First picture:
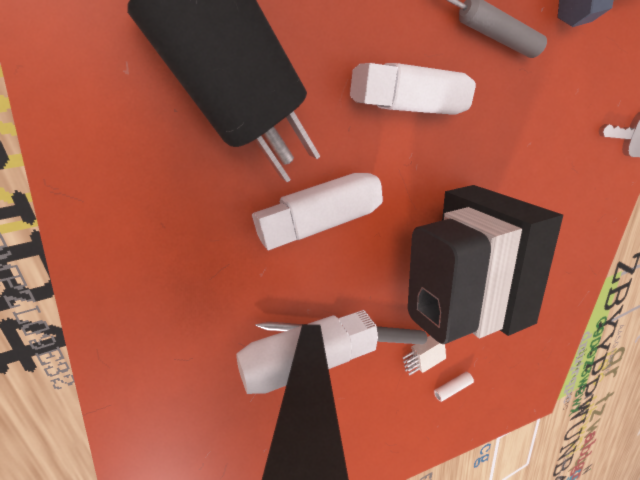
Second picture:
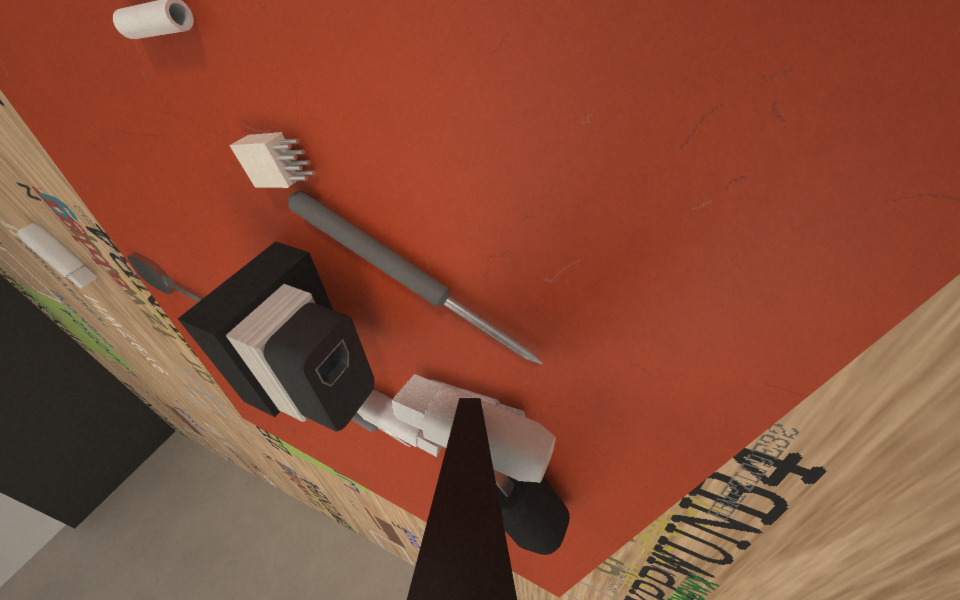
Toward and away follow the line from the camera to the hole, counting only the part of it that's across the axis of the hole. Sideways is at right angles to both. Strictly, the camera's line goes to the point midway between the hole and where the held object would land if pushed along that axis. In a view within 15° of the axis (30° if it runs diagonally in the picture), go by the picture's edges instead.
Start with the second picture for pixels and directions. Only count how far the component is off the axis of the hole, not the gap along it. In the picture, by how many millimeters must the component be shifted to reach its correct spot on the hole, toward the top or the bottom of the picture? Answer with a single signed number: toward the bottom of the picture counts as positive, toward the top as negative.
-1 mm
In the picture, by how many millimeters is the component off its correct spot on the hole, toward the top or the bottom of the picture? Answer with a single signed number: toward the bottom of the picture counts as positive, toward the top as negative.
+1 mm
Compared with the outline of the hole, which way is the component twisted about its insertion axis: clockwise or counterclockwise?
It's twisted clockwise.
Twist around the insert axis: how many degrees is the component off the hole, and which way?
11°, clockwise
